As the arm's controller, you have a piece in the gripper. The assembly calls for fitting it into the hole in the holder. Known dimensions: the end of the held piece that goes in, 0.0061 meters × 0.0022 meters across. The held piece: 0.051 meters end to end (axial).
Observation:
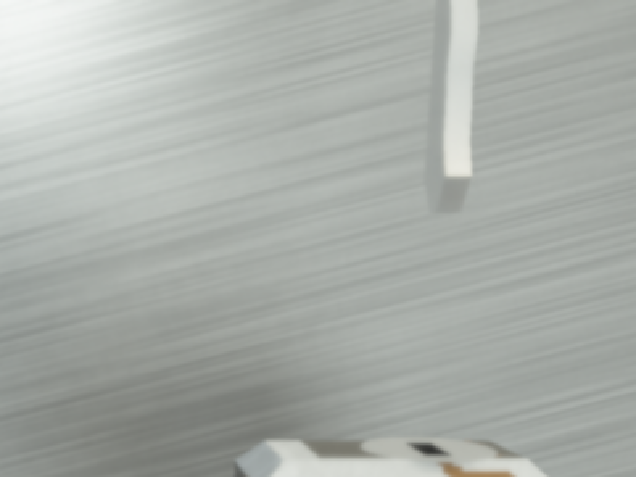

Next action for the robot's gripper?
It's lined up and straight, so slide it straight in.
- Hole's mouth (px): [427, 449]
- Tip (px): [444, 212]
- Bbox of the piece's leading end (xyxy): [429, 212, 460, 212]
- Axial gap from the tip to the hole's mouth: 21.4 mm
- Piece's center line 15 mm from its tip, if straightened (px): [457, 33]
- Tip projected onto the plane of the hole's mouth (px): [427, 449]
